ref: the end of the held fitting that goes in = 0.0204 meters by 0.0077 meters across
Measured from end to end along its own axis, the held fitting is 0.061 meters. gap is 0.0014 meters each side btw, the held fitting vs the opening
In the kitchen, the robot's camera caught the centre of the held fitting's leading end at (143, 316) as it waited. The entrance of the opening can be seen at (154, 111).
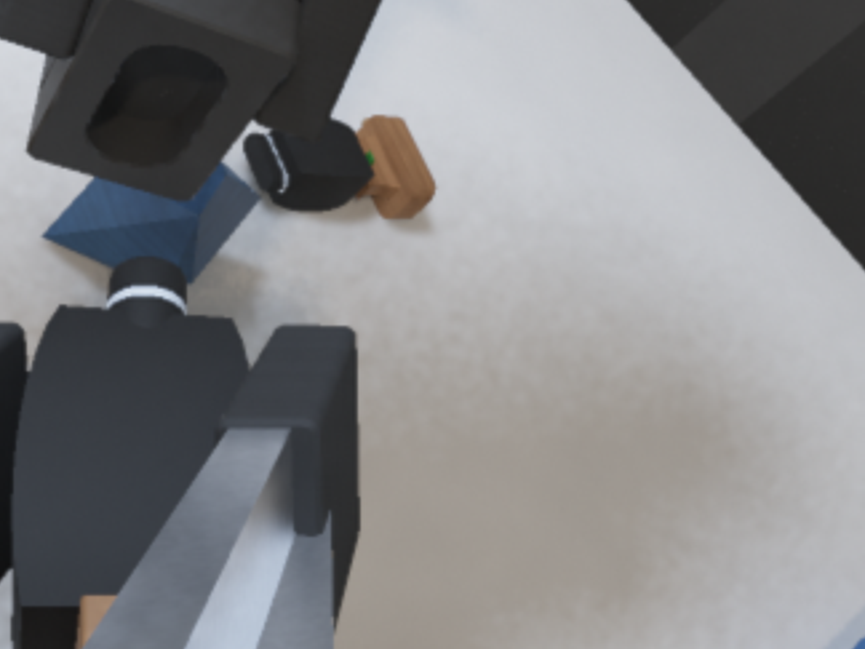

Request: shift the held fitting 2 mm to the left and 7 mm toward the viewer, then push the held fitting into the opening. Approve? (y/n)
No. Tilt the held fitting's rear end 3° to the left and 12° away from the viewer, pivoting on its tip. Turn it 15° clockwise, as seen from its rear end. Then make that move, and guide it straight in.
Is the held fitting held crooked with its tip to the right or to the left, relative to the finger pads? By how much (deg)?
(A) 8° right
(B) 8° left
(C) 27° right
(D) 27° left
B
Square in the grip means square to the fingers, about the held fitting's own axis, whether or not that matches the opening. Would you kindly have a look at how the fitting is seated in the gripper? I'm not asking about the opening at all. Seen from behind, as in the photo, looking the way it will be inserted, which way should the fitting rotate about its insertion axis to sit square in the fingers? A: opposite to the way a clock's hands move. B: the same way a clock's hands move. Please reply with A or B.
A
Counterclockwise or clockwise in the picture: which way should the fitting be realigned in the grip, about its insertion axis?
counterclockwise
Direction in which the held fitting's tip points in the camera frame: [-0.14, -0.75, 0.64]
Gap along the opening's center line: 21 mm
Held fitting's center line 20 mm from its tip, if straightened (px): (118, 498)
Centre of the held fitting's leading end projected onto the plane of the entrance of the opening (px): (167, 150)
